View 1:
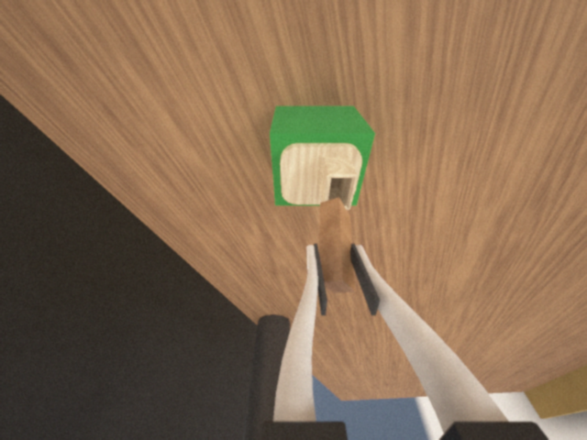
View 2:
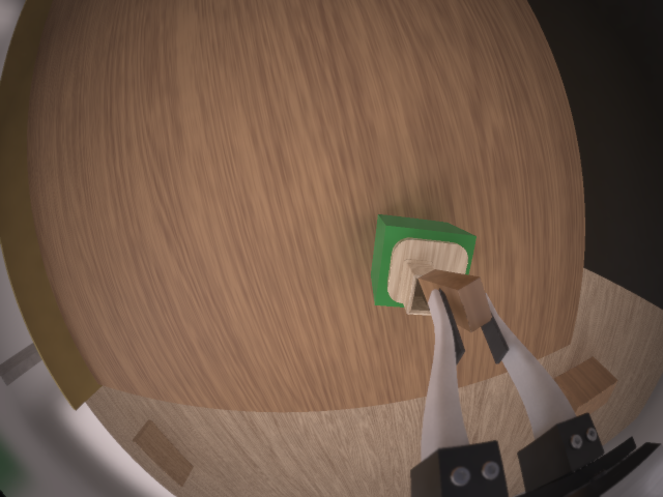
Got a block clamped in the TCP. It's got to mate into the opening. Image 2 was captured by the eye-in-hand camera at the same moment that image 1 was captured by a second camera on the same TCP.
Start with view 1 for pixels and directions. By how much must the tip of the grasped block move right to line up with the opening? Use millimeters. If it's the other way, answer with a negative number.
4.4
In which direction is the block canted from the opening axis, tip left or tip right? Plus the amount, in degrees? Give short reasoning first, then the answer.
Tip at (335, 209)
30 mm back along its center line: (336, 254)
If it were straight, that would be at (344, 246)
The difference has a component of 9.8 px left
At about 1.94 px/mm, that's 9.8 / 1.94 = 5.1 mm
Its back end leans asin(5.1 / 30) = 10° that way, so its tip points right
Final answer: 10° right
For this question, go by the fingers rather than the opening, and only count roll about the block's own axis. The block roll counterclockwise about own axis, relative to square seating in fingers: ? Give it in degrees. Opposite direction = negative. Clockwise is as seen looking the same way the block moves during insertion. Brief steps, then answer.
Across its tip, its midline runs from (326, 211) to (345, 206)
Square in the fingers, that would run from (326, 208) to (345, 209)
So it's rolled about 30° counterclockwise
Final answer: 30
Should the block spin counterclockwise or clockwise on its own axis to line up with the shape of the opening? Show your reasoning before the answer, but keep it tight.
Across its tip, its midline runs from (326, 211) to (345, 206)
Matched to the opening, that would run from (326, 208) to (345, 209)
So it's rolled about 29° counterclockwise
Final answer: Clockwise
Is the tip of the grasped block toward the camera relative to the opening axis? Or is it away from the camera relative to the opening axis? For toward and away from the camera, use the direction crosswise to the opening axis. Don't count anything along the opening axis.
Away
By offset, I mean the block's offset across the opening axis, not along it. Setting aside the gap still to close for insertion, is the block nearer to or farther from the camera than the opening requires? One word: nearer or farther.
farther
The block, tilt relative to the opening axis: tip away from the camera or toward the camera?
Toward
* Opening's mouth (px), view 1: (339, 194)
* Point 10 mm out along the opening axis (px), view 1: (342, 204)
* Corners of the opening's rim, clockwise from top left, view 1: (331, 179), (352, 179), (346, 207), (327, 207)
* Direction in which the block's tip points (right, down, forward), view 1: [0.09, -0.84, 0.53]
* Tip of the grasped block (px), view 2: (432, 289)
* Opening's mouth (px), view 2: (424, 296)
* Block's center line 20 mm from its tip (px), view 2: (447, 294)
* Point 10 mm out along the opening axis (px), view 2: (428, 303)
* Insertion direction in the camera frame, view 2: [0.09, -0.23, 0.97]
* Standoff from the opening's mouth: 5.9 mm
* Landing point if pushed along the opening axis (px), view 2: (429, 285)
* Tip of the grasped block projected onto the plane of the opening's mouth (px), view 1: (334, 203)
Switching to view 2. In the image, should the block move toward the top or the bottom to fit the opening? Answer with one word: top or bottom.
bottom
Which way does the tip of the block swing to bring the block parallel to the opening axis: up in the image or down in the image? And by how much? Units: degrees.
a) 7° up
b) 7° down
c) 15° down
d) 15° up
d
